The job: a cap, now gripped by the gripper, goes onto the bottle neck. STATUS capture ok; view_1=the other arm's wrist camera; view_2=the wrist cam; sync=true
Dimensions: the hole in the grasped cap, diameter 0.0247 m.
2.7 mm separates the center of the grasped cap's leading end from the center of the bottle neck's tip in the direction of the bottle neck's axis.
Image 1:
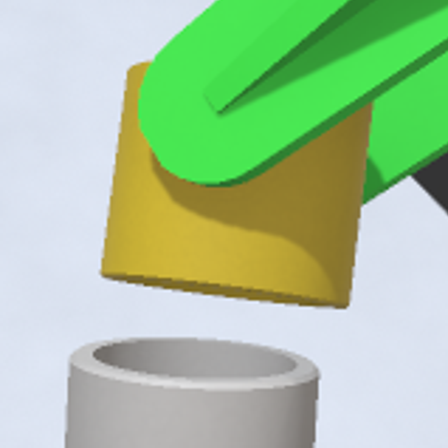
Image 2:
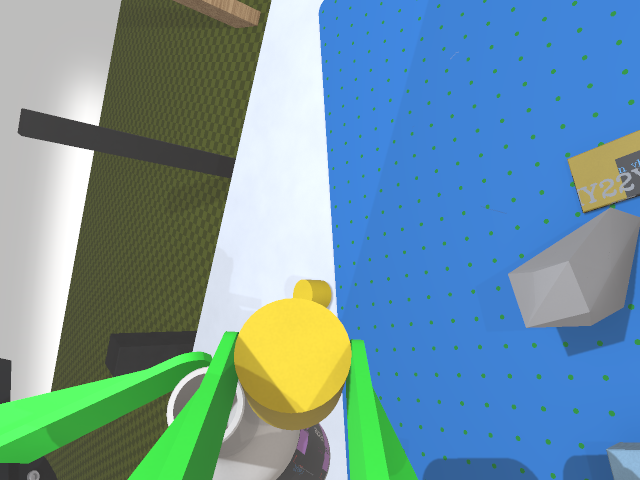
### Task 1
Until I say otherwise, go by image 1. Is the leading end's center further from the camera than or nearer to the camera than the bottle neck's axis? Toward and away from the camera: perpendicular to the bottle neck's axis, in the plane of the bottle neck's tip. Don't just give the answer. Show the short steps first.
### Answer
Image 1: leading end at (224,292), bottle neck at (195,358)
Image 2: leading end at (293,377), bottle neck at (205,406)
Let g be the gap along the axis, d the offset away from image 1's camera, and s the offset to the right in image 1
s ≈ 2.6 mm
In image 1 it looks 7.6 mm out along the axis: 0.98 g + 0.18 d = 7.6
In image 2 it looks -19.0 mm across the axis (down is positive): -0.76 d + 0.65 s = -19.0
Solving: g = 2.8 mm, d = 27.2 mm
=> further

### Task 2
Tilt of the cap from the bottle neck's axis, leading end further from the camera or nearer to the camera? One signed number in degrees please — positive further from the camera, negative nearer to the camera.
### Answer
-10
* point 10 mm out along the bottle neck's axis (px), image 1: (201,252)
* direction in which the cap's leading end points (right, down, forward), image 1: [-0.12, 0.99, -0.09]
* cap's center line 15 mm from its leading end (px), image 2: (293,362)
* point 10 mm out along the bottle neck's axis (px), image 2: (192,398)
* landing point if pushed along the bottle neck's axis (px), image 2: (295,379)
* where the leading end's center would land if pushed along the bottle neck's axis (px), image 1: (223,316)
